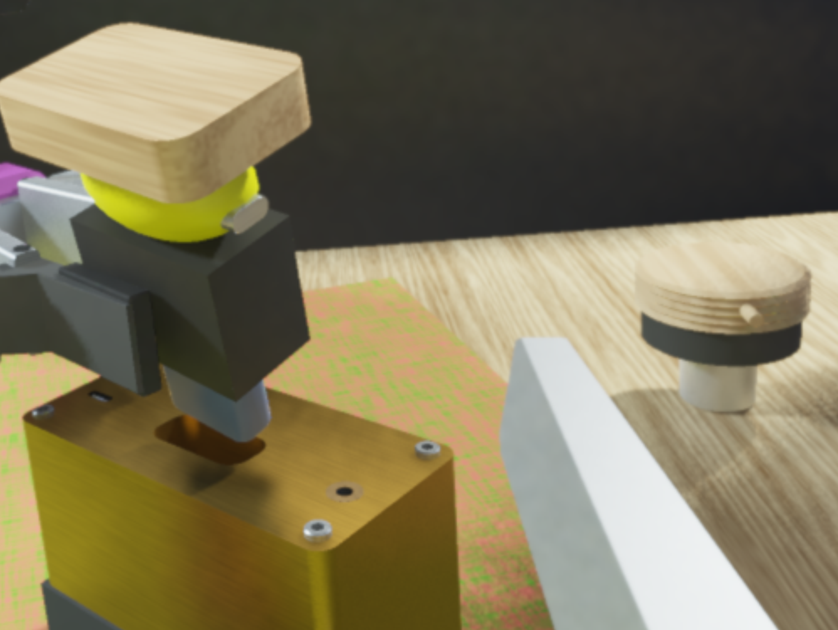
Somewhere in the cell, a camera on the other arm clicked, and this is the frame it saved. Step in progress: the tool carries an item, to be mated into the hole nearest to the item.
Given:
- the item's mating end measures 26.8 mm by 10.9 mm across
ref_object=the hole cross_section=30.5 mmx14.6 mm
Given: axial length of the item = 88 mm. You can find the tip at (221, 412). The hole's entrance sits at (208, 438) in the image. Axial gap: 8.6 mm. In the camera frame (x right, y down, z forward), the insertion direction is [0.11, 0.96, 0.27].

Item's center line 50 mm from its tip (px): (179, 237)
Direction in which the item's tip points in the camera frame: [0.19, 0.85, 0.49]
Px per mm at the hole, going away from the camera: 2.0
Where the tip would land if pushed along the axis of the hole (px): (224, 444)
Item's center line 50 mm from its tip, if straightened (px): (199, 211)

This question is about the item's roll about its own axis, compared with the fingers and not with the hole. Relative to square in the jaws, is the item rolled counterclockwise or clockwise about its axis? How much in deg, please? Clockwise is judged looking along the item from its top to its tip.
Counterclockwise, 7°

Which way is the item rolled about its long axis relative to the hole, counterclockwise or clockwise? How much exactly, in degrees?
Clockwise, 2°

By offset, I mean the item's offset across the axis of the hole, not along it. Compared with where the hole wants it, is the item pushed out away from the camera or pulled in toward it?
Pulled in

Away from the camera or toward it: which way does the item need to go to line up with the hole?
away

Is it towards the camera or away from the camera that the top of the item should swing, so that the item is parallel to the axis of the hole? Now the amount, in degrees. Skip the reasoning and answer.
Away, 14°

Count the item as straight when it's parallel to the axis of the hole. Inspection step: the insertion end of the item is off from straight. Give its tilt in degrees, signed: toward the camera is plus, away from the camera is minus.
-14°
